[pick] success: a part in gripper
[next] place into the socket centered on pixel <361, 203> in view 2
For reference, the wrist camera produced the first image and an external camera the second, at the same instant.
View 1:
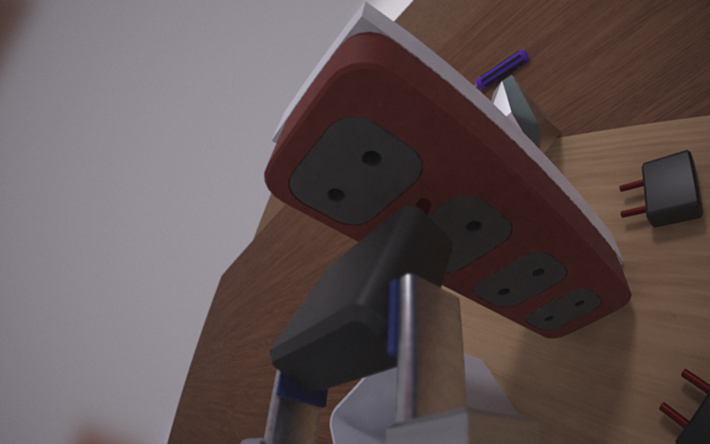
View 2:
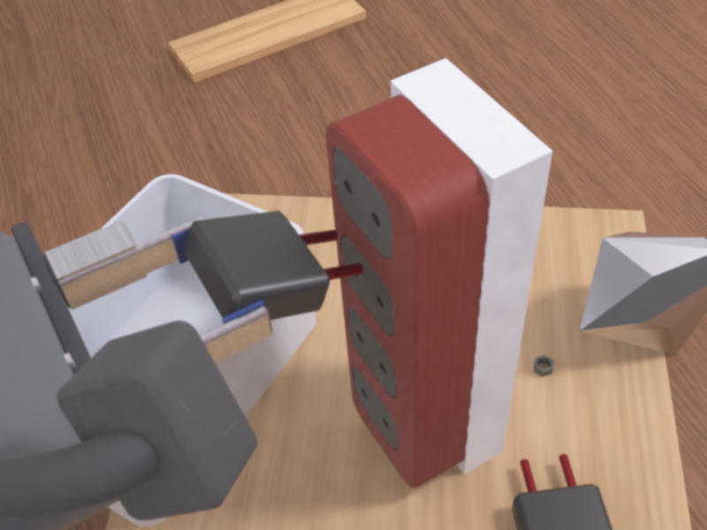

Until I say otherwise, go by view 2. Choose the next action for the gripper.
Swing the part's back end 14.0° down in the image and 15.4° away from the camera, pivoting on its tip. Shift the part 13.4 mm up in the image and 12.9 mm towards the camera. Then slide it straight in.
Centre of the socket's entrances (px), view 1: (353, 177)
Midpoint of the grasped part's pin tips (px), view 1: (403, 220)
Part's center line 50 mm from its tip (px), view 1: (337, 347)
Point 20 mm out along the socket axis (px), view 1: (346, 226)
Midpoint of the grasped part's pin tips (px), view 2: (348, 251)
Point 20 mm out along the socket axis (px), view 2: (311, 226)
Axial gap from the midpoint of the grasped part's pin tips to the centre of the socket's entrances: 7.9 mm
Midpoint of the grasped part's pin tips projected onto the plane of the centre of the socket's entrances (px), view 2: (366, 242)
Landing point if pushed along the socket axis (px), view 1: (403, 202)

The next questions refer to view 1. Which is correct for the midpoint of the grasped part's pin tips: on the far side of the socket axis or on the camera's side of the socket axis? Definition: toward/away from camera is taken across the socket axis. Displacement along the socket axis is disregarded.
Far side

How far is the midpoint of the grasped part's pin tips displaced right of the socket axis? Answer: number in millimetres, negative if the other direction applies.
16.1
